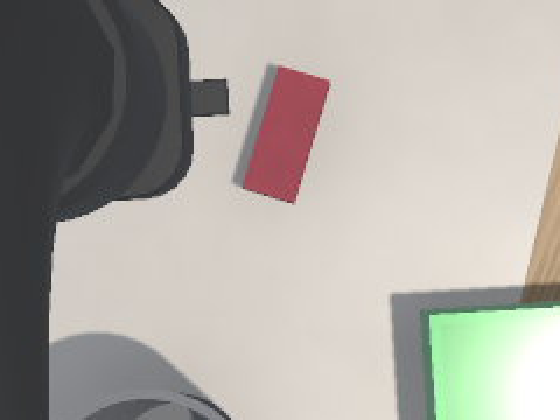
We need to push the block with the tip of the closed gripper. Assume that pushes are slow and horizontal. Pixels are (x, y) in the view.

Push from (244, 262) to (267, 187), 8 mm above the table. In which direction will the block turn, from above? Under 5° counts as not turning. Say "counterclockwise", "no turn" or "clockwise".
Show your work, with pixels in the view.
In the view, it goes mostly up.
The center of mass is at (286, 135).
The push's line passes through the center of mass.
Pushing up, through the center of mass, slides it with almost no turn.
Answer: no turn
